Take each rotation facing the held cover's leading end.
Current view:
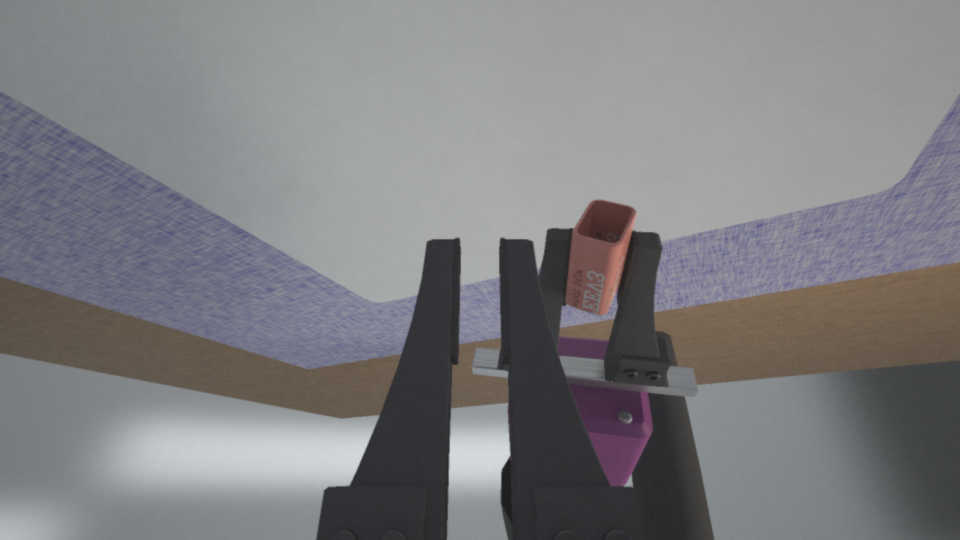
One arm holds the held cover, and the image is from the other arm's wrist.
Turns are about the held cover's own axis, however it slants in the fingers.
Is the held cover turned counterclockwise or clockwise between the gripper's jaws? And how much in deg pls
Clockwise, 20 deg
